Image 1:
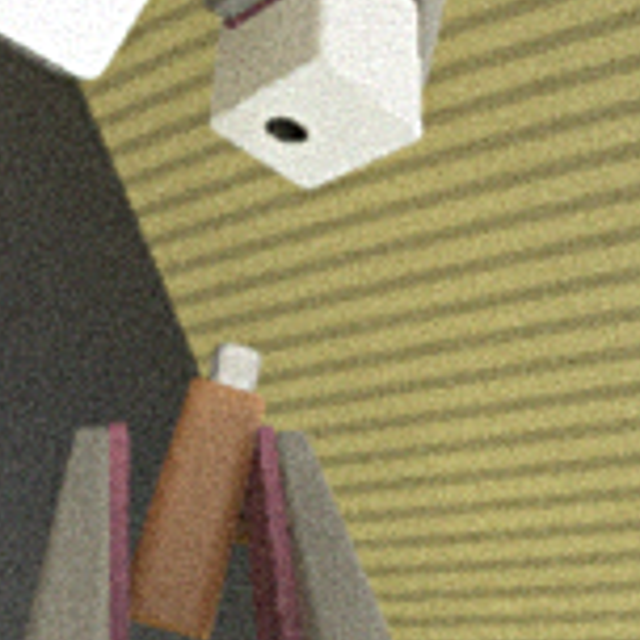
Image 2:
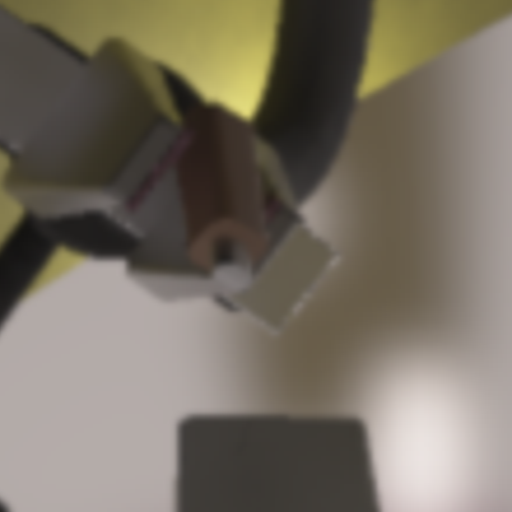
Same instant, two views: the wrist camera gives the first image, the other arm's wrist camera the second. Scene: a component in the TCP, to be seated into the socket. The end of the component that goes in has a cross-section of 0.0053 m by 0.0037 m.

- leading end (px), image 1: (239, 352)
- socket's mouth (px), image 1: (286, 130)
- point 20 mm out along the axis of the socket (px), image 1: (277, 268)
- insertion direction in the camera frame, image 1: [0.14, -0.94, 0.30]
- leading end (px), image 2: (232, 278)
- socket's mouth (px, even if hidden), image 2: (250, 467)
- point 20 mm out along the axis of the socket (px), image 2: (244, 352)
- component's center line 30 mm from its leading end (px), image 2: (212, 139)
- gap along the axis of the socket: 3.02 cm
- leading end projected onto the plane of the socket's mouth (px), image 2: (240, 439)
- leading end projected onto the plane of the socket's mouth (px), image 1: (258, 137)
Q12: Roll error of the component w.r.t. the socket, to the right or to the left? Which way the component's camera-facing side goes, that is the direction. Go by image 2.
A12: right
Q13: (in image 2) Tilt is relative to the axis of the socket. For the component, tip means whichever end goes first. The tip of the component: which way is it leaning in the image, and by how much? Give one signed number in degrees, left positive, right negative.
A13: -3°
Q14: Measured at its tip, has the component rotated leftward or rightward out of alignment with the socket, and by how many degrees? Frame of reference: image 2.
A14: Rightward, 3°
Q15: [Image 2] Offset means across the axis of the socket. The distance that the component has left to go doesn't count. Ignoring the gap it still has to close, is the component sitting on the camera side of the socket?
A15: Yes
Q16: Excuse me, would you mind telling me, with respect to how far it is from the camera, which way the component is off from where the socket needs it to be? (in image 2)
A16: Too near the camera
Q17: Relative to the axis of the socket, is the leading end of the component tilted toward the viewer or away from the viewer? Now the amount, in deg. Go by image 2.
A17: away, 9°
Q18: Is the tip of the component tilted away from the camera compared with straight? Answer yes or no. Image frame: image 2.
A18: yes
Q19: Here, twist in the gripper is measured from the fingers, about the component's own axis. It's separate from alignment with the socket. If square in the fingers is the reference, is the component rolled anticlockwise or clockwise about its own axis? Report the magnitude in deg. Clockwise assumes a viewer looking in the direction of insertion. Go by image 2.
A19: Hard to tell from this view: probably between 20° clockwise and 8° anticlockwise. I'd look again from closer, or from another side.
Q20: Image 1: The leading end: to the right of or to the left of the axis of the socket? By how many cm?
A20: left, 0.35 cm
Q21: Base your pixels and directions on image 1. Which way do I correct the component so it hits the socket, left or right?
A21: right
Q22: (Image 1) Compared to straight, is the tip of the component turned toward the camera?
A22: Yes
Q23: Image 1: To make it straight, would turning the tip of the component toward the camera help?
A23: No
